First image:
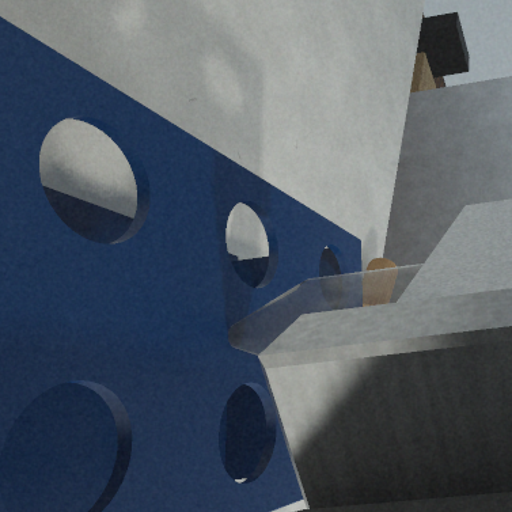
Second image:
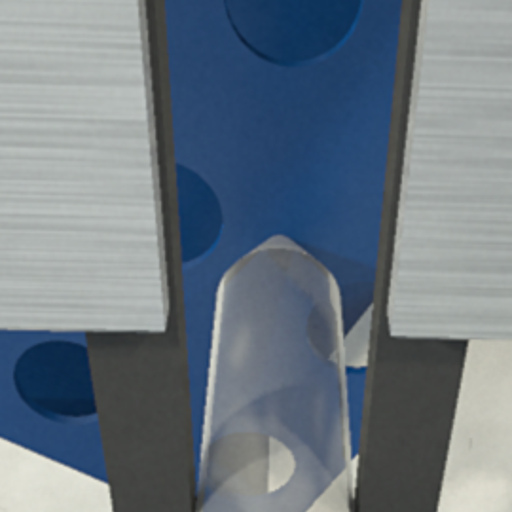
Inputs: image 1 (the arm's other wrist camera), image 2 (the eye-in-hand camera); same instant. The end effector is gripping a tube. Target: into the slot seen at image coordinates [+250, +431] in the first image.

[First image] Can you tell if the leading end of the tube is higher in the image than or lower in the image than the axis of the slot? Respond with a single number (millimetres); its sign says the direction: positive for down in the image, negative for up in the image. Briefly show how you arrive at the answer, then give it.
Leading end at x=235, y=336, slot at x=250, y=431
Gap along the axis ≈ 0.2 mm
Pushed straight in, it lands at x=235, y=336
Its miss has a component of 97.0 px up in the image
Scale that way ≈ 3.54 px/mm
Offset = 97.0 / 3.54 = 27.4 mm
=> -27.4
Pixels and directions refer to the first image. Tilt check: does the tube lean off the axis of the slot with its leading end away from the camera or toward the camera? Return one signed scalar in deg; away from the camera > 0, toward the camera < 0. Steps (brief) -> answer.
If it were straight, the tube would be seen about 56° from end-on
It's seen about 56° from end-on
Its rear end leans 56 - 56 = 0°
=> 0
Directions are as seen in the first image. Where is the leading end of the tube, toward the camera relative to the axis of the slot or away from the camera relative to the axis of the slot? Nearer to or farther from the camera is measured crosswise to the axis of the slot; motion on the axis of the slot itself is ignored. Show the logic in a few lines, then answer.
The first image: leading end at x=235, y=336, slot at x=250, y=431
The second image: leading end at x=279, y=248, slot at x=162, y=218
Let g be the gap along the axis, d the offset away from the first image's camera, and s the offset downward in the first image
s ≈ -27.4 mm
In the first image it looks -4.5 mm out along the axis: 0.84 g + 0.54 d + 0.05 s = -4.5
In the second image it looks 0.1 mm out along the axis: 0.47 g + 0.86 d - 0.2 s = 0.1
Solving: g = 0.5 mm, d = -6.5 mm
=> Toward
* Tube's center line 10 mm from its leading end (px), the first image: x=268, y=332
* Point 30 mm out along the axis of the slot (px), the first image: x=348, y=421
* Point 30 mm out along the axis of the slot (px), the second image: x=149, y=286
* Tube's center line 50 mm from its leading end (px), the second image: x=277, y=373
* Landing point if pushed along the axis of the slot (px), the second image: x=279, y=248
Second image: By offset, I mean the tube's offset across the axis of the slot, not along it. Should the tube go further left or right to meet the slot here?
left
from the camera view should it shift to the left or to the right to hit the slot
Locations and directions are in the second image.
to the left
